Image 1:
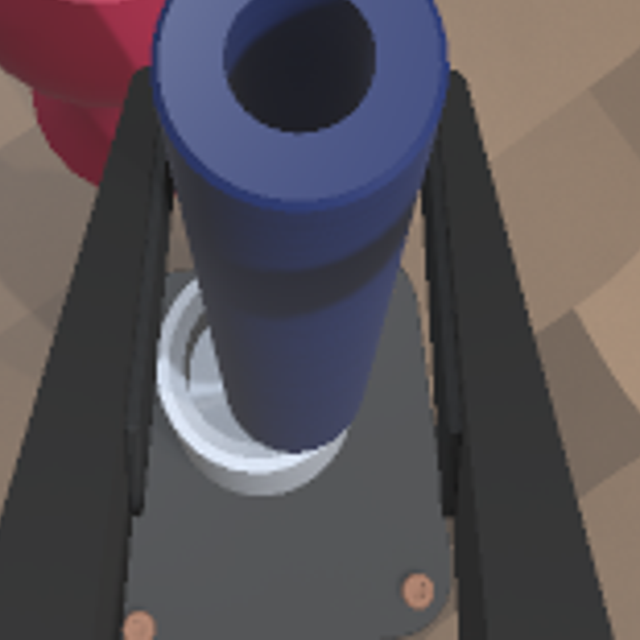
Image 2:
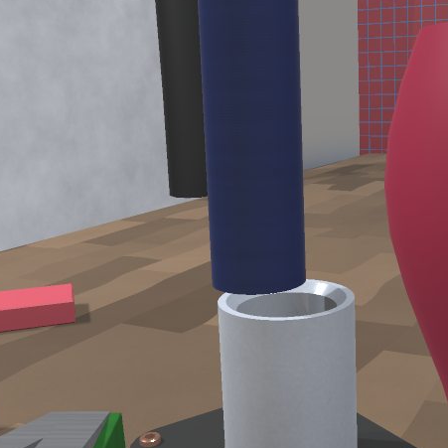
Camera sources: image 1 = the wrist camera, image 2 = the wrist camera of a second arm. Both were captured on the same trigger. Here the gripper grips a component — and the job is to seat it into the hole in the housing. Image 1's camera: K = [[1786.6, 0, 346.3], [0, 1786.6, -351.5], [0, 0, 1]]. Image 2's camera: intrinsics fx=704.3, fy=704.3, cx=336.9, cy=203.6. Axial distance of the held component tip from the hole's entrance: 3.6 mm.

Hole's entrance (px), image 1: (259, 359)
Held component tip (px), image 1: (294, 375)
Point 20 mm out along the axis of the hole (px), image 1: (257, 335)
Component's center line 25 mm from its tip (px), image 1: (295, 345)
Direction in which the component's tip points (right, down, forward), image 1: [-0.03, 0.49, 0.87]
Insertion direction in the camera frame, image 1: [-0.03, 0.49, 0.87]
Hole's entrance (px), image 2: (286, 297)
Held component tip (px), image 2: (259, 281)
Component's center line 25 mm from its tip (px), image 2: (254, 154)
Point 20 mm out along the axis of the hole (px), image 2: (283, 198)
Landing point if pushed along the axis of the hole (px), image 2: (260, 298)
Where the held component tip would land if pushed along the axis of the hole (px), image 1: (294, 379)
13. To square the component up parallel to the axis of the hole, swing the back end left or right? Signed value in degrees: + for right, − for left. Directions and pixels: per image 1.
0
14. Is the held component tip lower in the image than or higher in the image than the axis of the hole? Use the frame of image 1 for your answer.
Lower
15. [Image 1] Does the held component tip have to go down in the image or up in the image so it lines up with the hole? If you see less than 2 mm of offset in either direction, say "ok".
Up
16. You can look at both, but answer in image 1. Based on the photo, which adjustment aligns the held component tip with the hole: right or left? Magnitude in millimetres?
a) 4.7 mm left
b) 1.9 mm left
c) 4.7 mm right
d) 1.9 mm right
a
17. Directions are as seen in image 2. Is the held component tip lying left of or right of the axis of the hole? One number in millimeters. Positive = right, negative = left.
-5.2
